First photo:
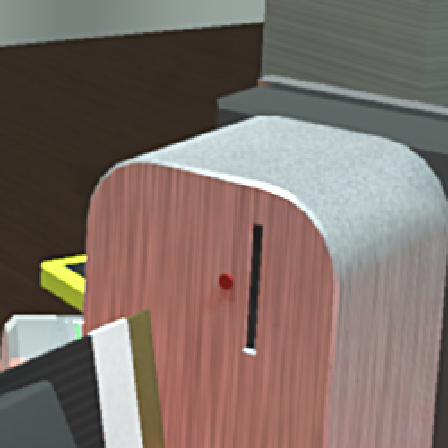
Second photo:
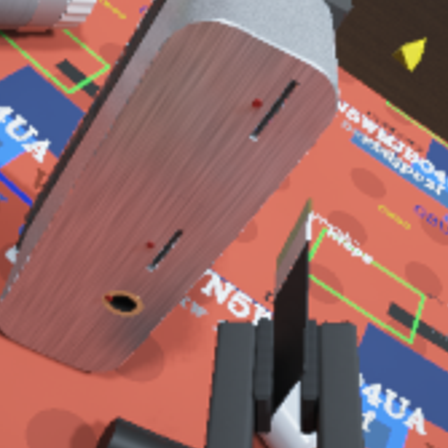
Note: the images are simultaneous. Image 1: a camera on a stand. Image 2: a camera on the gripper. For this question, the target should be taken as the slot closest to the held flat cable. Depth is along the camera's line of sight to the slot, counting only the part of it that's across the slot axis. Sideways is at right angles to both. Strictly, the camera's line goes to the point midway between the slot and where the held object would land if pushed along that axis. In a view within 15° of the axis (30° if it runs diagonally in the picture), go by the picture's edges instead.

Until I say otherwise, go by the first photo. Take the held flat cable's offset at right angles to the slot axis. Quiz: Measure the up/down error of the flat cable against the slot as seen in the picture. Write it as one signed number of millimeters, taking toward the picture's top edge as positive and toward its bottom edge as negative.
-4.3 mm
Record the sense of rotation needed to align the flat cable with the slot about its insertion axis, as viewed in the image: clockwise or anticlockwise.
clockwise
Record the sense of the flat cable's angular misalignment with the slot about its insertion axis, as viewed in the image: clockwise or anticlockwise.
anticlockwise
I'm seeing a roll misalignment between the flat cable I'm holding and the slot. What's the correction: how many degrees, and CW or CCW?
11.5° CW
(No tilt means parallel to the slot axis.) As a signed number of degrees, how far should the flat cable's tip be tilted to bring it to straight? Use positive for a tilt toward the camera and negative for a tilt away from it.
-1.6°
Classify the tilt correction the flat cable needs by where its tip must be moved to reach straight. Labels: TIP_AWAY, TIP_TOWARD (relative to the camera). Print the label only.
TIP_AWAY
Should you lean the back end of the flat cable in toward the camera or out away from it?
toward
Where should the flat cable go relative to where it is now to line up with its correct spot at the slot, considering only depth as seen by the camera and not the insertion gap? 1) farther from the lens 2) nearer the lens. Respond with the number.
1
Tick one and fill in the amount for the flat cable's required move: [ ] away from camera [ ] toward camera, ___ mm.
Away from camera, 3.7 mm
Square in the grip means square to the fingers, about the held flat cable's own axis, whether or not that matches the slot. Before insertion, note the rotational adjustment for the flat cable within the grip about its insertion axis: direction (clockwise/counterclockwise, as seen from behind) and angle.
Counterclockwise, 19.3°
